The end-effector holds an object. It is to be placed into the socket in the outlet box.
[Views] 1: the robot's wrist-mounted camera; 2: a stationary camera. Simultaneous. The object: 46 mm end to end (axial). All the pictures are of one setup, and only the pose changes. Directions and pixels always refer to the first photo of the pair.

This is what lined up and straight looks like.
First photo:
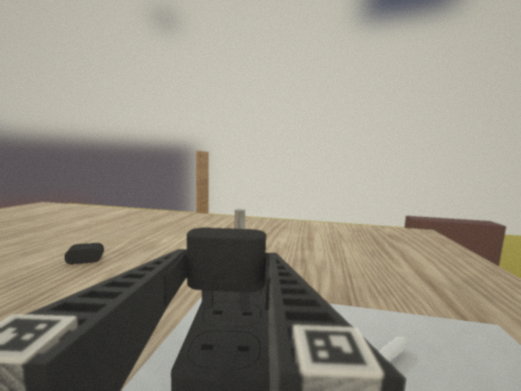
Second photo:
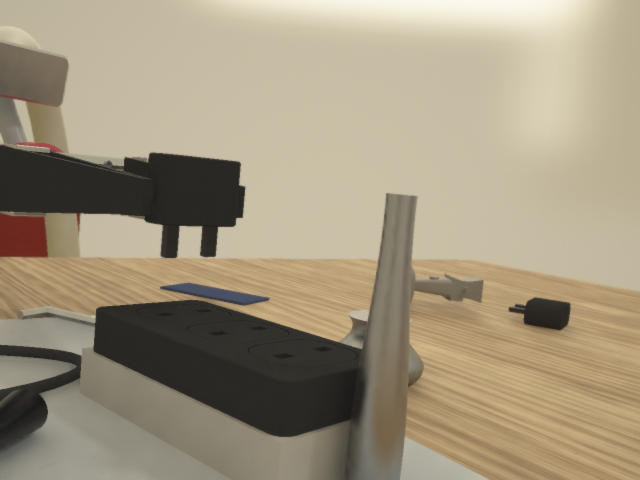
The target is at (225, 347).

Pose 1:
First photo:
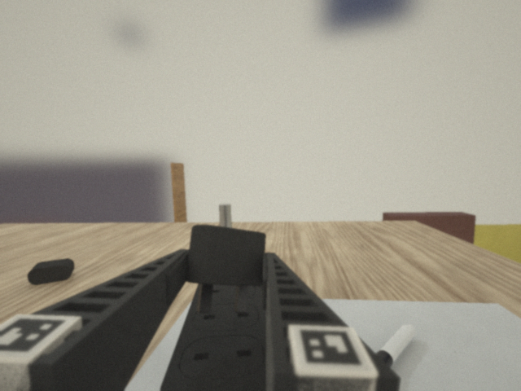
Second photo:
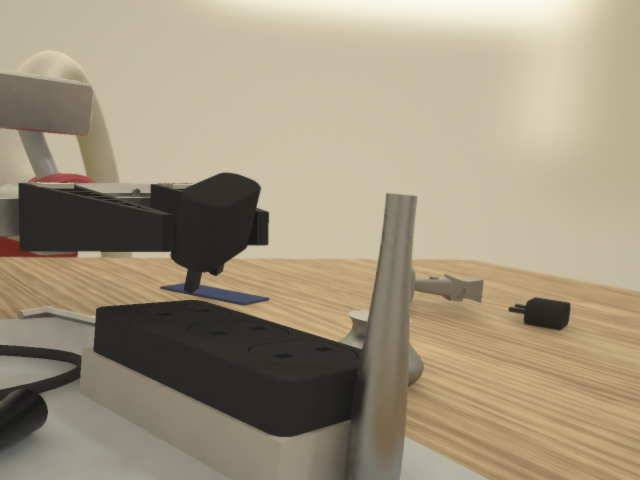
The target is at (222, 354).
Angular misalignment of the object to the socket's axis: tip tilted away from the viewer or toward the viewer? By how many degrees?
19 deg toward
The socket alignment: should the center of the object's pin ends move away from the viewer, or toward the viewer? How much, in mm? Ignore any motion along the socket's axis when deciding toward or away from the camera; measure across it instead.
12.2 mm toward

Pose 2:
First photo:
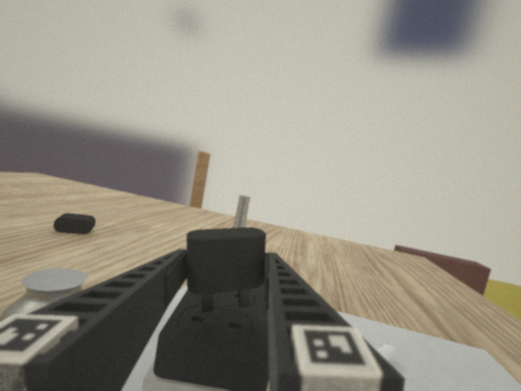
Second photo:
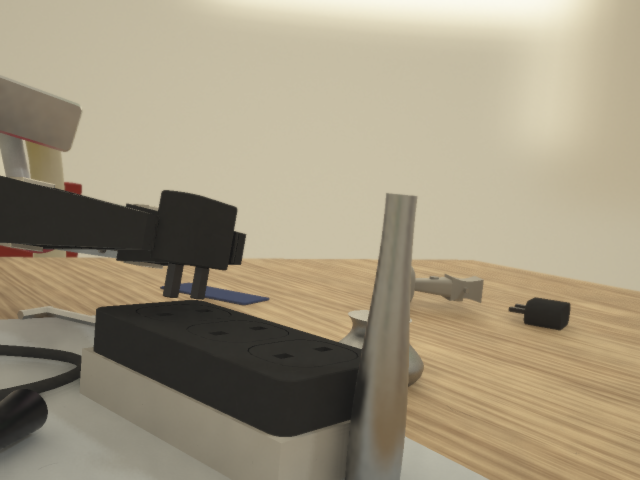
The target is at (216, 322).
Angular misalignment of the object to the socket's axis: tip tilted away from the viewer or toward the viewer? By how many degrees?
2 deg away
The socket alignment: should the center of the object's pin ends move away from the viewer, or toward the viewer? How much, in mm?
3.7 mm toward

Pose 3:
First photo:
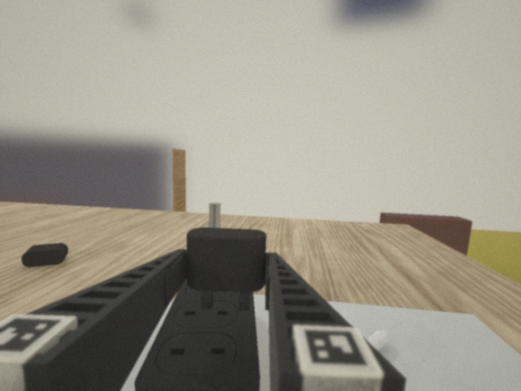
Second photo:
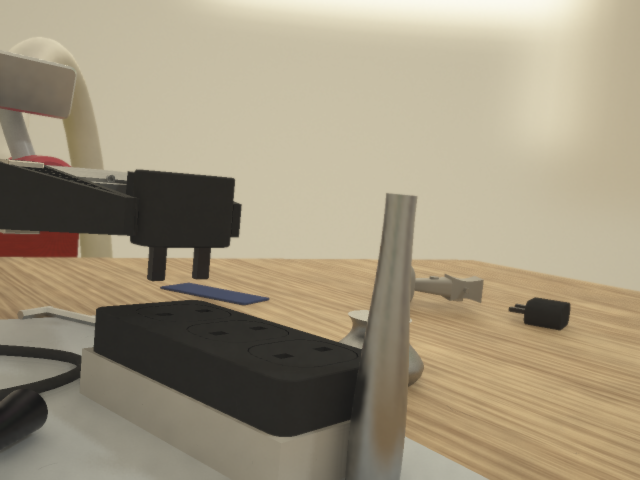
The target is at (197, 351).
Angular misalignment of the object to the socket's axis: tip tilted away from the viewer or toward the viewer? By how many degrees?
0 deg
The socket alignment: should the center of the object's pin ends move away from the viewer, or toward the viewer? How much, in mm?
11.8 mm toward

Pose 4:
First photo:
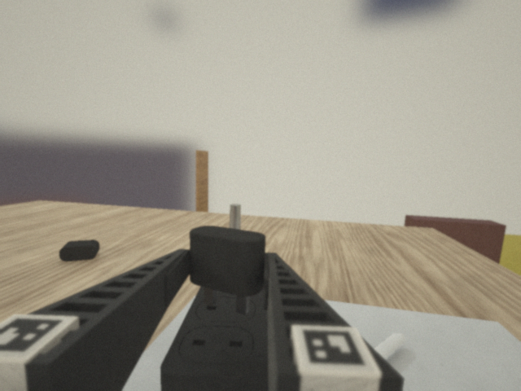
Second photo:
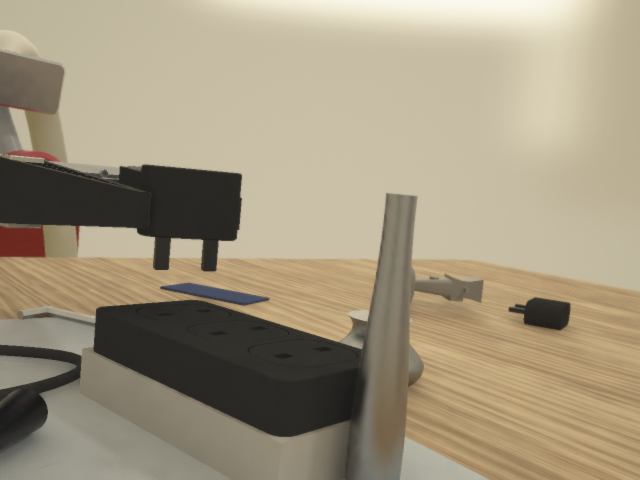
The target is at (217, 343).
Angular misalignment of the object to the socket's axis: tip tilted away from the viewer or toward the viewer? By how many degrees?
0 deg
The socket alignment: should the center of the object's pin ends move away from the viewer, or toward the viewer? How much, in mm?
2.9 mm toward
